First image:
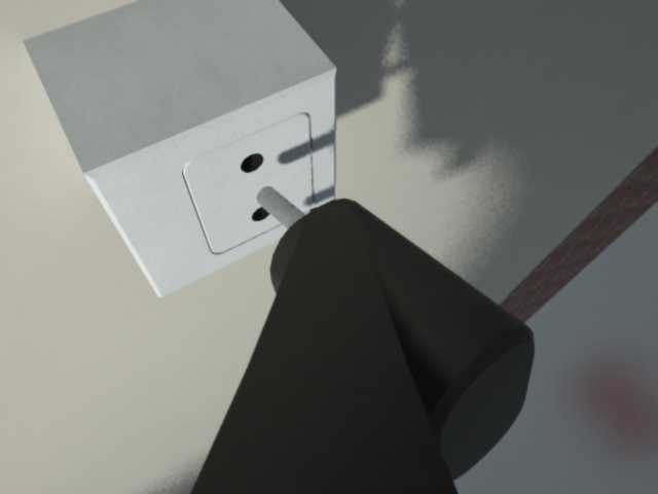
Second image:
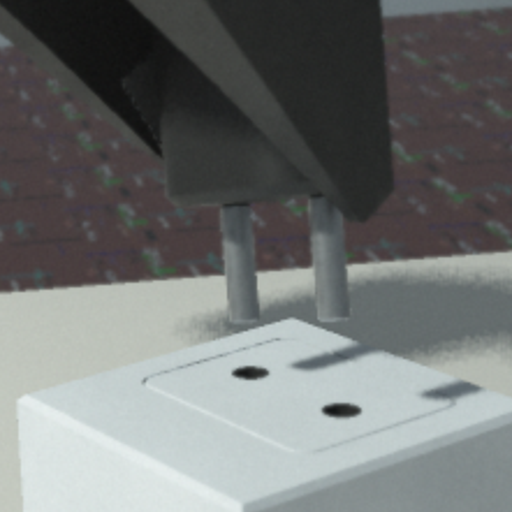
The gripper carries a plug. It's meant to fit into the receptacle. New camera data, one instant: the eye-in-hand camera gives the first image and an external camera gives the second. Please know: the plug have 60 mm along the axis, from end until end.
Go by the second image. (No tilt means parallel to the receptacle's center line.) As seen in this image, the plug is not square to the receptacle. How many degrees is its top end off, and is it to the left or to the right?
4 degrees, to the left
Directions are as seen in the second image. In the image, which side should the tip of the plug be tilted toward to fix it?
Left
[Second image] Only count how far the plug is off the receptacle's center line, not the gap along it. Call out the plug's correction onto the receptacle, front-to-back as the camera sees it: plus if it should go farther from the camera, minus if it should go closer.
+1.0 mm
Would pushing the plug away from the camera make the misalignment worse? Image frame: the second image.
No
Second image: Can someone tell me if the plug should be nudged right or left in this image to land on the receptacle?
It should be nudged right.
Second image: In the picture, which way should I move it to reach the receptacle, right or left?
right
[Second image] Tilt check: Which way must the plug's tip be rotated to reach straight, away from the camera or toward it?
The tip must be rotated 17° away from the camera.
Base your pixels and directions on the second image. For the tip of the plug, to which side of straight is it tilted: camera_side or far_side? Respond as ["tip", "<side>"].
["tip", "camera_side"]
